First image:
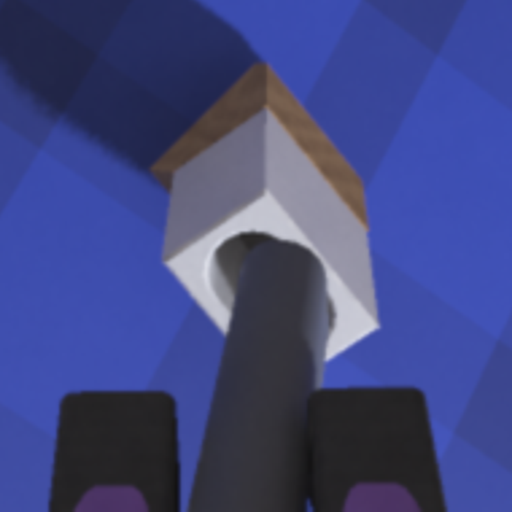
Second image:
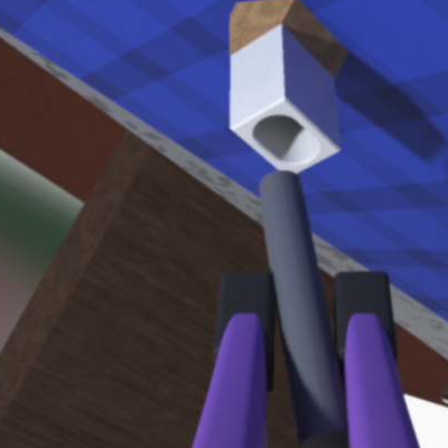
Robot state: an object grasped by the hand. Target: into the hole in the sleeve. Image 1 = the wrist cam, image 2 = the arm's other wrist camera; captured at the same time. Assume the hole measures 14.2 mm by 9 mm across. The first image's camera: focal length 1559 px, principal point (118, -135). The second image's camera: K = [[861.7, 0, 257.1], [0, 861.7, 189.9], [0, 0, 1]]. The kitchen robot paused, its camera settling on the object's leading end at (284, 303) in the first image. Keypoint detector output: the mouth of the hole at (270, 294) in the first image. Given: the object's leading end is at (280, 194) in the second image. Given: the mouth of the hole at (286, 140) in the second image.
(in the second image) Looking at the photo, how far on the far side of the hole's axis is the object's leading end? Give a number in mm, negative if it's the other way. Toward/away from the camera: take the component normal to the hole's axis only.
4.4

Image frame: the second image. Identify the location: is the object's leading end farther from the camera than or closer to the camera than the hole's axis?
farther

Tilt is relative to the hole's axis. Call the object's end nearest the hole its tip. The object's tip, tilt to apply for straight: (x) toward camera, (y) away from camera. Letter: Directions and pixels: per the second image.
x

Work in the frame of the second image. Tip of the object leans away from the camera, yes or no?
Yes

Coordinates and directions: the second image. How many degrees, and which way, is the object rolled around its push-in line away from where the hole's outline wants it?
36° clockwise.

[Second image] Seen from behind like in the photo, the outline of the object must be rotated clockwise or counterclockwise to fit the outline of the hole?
counterclockwise

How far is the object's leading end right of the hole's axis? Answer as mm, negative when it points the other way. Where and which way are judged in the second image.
-1.5

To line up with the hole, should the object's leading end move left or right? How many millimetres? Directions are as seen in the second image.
right, 1.5 mm

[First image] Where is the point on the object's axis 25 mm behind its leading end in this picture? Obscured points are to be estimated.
(254, 481)

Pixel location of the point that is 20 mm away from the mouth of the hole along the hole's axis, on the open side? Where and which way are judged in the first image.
(269, 410)

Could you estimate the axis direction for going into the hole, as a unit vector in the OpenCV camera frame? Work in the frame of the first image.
[0.09, -0.23, 0.97]

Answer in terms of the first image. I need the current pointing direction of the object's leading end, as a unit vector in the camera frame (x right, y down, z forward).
[0.19, -0.28, 0.94]

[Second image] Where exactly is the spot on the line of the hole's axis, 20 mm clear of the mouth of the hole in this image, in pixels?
(290, 223)

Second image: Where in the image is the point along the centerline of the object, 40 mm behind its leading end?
(313, 381)

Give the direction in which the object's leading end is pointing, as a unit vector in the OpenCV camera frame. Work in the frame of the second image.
[-0.11, -0.72, 0.69]

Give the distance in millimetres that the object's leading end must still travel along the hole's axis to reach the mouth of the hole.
9.7 mm

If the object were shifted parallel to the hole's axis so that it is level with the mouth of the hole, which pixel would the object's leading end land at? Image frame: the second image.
(279, 156)

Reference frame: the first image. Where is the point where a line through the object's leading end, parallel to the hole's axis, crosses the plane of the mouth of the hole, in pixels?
(283, 253)

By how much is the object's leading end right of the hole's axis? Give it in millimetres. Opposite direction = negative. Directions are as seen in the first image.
1.4

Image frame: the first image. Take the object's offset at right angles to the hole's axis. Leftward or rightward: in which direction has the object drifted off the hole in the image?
Rightward
